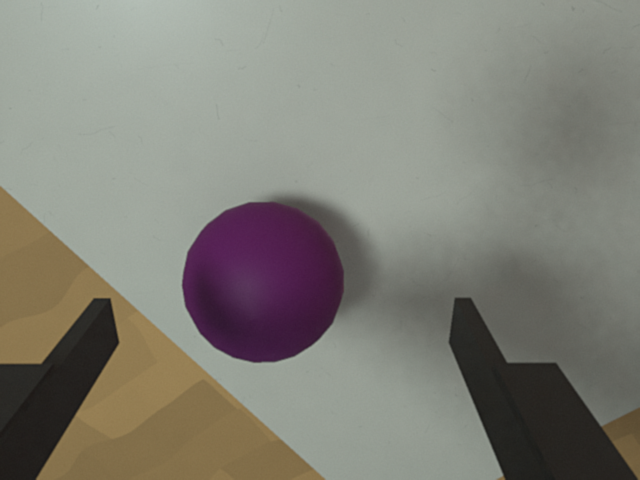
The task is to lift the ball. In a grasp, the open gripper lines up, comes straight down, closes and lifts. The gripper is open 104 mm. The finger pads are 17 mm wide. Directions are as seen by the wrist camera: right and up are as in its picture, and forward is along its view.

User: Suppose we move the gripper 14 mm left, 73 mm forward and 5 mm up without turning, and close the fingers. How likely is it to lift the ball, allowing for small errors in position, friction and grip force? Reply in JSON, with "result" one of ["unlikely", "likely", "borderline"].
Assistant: {"result": "likely"}

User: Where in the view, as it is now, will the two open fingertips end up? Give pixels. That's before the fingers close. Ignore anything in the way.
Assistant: (153, 281) and (378, 281)

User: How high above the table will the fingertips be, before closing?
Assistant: 34 mm

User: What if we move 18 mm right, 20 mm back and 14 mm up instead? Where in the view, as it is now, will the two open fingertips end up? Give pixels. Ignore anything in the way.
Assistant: (153, 280) and (537, 279)
